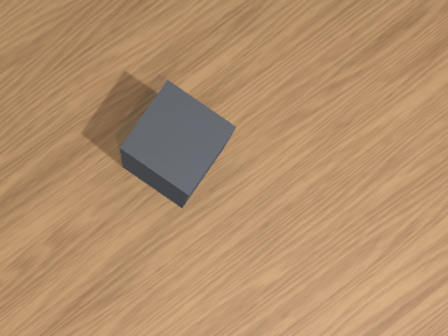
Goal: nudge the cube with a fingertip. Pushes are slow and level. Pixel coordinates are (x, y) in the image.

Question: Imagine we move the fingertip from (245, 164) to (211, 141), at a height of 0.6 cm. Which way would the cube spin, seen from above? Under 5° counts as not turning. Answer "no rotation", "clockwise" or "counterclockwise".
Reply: counterclockwise
